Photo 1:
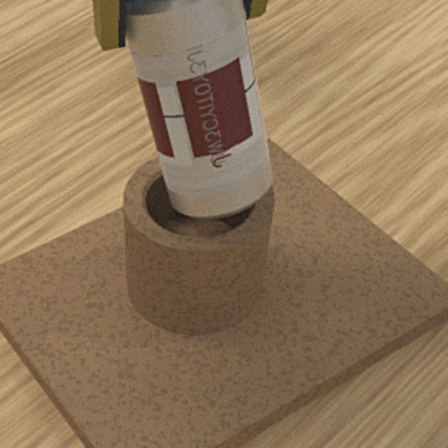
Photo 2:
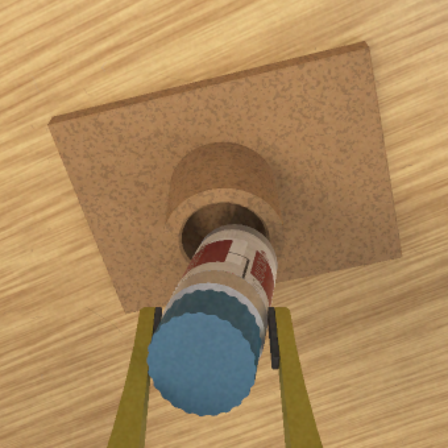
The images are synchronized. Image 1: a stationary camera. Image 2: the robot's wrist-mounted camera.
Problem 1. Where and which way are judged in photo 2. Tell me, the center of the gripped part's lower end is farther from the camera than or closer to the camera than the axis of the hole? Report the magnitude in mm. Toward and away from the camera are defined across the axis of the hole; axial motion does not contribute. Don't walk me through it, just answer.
Farther, 5.2 mm

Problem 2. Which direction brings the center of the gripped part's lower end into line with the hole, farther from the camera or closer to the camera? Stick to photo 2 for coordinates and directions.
Closer

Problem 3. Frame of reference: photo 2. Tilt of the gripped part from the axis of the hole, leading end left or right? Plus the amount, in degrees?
Right, 9°

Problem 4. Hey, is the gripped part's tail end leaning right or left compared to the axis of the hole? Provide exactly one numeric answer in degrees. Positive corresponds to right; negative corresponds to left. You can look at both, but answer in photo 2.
-9

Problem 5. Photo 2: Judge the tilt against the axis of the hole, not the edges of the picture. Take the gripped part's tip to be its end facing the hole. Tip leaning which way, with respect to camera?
Away from the camera.

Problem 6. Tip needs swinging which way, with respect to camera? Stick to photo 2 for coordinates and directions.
Toward the camera.

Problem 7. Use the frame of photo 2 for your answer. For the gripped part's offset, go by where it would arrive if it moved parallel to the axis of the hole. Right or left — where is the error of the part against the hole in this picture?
Right

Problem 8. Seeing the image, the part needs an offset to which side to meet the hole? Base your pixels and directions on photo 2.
The left
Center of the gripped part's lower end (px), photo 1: (222, 195)
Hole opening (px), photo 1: (198, 197)
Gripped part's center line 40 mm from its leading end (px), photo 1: (184, 24)
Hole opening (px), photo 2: (224, 240)
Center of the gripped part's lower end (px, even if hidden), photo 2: (237, 261)
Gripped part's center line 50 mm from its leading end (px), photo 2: (209, 340)
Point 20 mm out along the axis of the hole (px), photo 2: (224, 283)
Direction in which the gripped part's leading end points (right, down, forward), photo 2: [0.16, -0.15, 0.98]
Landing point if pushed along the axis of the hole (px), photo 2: (236, 254)
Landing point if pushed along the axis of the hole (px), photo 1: (221, 206)

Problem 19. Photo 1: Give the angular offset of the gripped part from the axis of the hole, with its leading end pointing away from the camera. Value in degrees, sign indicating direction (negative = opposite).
-11

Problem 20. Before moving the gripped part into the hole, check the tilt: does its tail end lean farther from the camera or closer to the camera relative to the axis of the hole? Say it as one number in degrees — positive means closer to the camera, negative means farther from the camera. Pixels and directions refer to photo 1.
-11
